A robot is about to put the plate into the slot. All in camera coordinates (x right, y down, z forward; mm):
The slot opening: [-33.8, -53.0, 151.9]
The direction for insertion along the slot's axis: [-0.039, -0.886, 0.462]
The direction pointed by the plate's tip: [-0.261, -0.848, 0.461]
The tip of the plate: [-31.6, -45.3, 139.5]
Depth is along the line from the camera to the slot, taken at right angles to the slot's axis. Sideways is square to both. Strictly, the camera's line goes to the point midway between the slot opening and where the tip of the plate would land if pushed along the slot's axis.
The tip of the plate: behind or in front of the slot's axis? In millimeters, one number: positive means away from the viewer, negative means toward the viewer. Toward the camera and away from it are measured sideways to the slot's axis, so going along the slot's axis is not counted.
-8
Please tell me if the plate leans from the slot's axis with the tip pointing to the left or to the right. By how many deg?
Left, 12°
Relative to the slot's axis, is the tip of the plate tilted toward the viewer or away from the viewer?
Away
